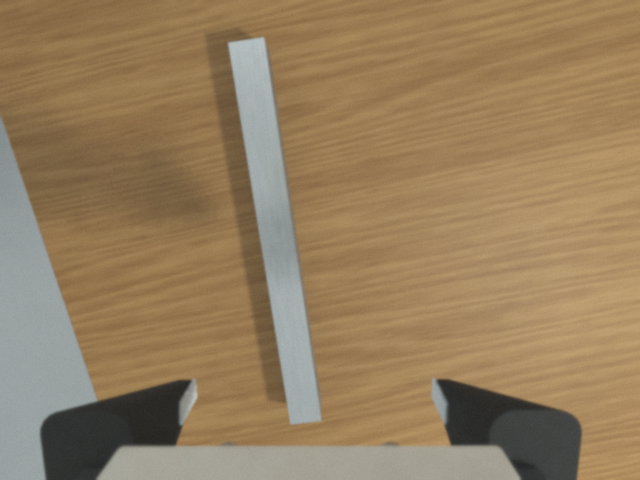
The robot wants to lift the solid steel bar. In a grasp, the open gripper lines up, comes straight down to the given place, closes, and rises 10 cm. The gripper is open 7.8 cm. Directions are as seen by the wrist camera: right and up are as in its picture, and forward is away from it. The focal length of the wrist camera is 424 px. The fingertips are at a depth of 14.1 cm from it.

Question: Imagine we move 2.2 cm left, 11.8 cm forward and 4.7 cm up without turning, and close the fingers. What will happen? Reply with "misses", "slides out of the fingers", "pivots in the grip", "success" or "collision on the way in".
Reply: success

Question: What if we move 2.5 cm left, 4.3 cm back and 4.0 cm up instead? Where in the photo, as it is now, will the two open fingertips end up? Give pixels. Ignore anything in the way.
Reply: (33, 280) and (372, 279)

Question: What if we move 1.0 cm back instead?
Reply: (186, 399) and (440, 399)

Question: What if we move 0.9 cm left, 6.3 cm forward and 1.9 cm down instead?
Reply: (216, 381) and (378, 381)

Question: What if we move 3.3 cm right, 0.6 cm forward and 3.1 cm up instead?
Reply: (298, 293) and (524, 292)

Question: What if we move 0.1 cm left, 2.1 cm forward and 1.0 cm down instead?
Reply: (210, 395) and (415, 395)

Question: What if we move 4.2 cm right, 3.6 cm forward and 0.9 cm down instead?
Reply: (323, 378) and (509, 377)

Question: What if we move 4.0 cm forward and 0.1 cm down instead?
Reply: (223, 356) and (407, 356)
